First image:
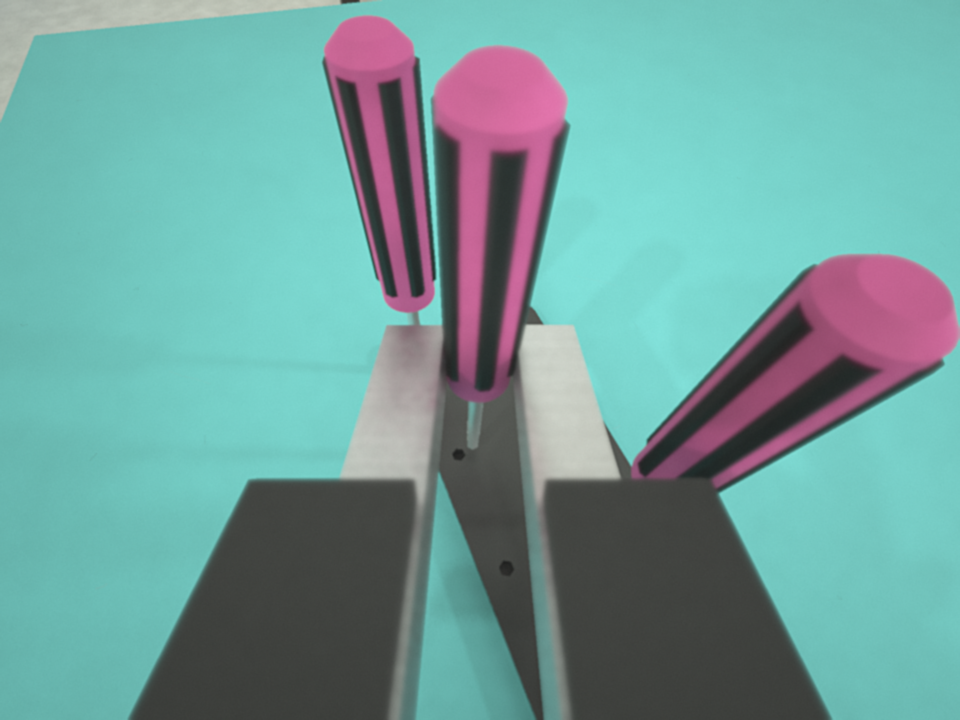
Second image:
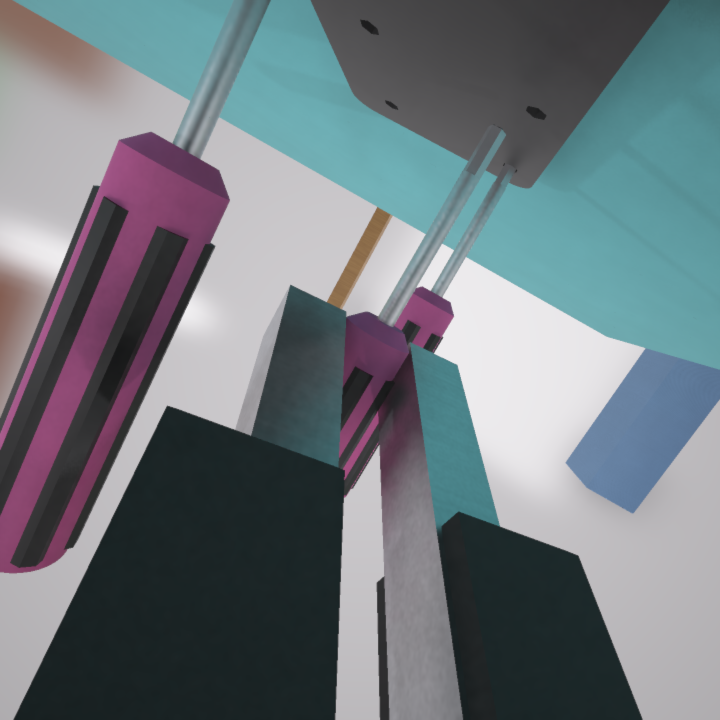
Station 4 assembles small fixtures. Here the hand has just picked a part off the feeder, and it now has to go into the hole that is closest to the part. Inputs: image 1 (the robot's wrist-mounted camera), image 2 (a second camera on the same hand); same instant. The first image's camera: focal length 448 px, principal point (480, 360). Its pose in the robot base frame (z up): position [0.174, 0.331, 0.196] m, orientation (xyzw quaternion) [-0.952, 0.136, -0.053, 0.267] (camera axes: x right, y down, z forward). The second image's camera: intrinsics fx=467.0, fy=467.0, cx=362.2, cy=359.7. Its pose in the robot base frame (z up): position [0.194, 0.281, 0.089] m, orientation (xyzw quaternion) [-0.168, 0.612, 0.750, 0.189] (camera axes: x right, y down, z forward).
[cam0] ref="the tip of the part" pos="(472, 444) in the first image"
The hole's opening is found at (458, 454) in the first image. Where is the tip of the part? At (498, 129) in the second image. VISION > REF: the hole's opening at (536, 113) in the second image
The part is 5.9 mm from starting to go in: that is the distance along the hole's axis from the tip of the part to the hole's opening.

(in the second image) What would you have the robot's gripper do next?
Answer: Turn the part 23.3 degrees counterclockwise, as seen from its rear end. Move the part 4.9 mm right. Then slide it straight in.
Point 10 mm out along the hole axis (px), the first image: (458, 443)
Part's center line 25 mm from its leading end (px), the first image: (475, 412)
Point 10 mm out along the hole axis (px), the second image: (508, 160)
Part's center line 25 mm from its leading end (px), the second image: (431, 242)
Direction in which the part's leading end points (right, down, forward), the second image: [0.50, -0.85, -0.19]
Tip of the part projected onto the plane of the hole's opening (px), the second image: (514, 100)
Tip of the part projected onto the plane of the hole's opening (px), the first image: (472, 450)

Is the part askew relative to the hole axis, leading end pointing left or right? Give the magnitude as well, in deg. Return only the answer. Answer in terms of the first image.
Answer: 0.9 degrees left

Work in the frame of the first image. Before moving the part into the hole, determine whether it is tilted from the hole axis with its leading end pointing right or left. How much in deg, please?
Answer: 0.9 degrees left
